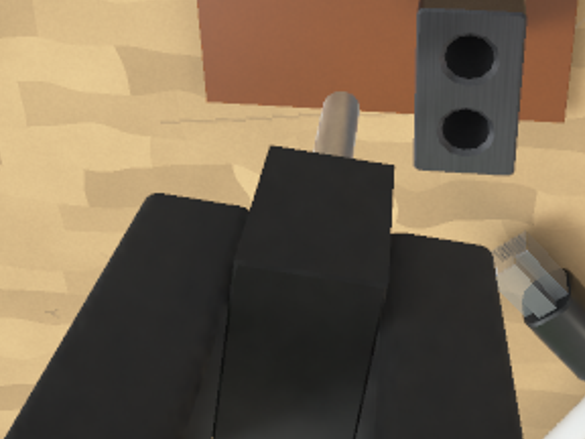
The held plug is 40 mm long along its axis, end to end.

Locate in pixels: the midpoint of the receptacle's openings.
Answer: (467, 96)
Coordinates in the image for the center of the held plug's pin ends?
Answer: (334, 147)
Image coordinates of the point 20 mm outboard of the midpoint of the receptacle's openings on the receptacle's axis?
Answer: (464, 183)
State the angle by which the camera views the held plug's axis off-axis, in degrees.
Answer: 32 degrees
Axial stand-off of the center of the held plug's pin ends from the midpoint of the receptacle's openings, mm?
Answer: 12.1 mm
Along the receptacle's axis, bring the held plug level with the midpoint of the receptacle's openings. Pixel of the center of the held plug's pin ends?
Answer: (348, 98)
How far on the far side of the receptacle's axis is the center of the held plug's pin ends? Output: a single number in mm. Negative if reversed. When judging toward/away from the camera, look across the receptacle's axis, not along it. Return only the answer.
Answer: 3.4
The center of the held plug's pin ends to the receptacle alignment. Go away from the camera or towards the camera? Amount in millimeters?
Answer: towards, 3.4 mm
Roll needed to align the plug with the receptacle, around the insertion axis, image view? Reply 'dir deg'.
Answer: ccw 9
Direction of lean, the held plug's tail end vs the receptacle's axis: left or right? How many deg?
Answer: right, 3 degrees
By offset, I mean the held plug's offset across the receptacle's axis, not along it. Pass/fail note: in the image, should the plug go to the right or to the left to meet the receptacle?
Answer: To the right
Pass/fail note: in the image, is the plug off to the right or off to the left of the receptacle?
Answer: Off to the left
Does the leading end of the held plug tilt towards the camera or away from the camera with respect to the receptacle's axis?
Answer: away
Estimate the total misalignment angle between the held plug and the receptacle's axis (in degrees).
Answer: 5 degrees
